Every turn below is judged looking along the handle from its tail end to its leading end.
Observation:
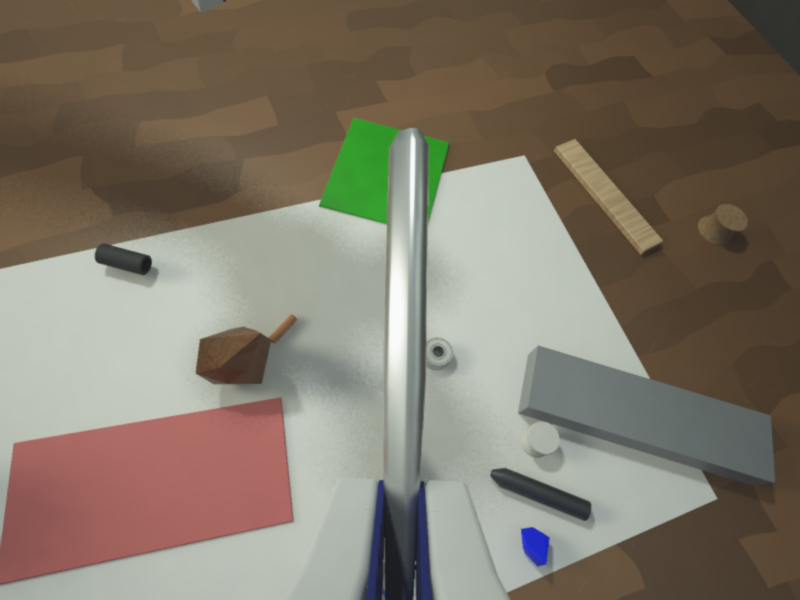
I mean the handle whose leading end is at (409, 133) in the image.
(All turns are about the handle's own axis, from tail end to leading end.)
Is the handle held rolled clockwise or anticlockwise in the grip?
Anticlockwise
